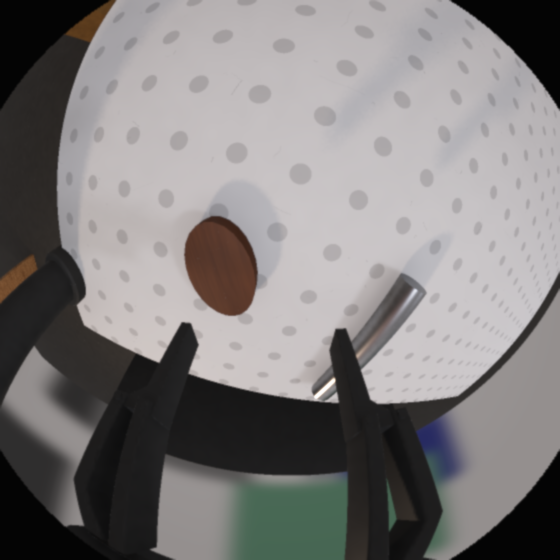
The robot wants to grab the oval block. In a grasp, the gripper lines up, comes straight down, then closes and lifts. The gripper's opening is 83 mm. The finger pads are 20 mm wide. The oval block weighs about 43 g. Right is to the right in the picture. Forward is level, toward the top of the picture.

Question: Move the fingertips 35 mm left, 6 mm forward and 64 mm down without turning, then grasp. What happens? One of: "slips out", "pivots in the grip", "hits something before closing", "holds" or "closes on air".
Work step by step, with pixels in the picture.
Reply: Open fingertips: [182, 273] and [276, 275]
Their height above the table: 12 mm
Way in: clear.
The fingers overlap it by 6 mm from their tips.
Width at the pads: 57 mm
Once gripped, the pads press on it head-on.
Weight: about 43 g
Center of mass: [222, 269], 3 mm horizontally from the middle of where it's gripped
The pads can hold that.
Answer: holds

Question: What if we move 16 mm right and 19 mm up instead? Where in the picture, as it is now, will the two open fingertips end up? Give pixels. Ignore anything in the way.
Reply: [212, 362] and [365, 364]

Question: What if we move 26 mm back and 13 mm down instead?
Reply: [210, 346] and [323, 350]

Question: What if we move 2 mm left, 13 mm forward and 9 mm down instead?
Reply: [190, 309] and [329, 314]

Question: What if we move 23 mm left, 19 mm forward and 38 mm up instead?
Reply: [122, 356] and [298, 380]
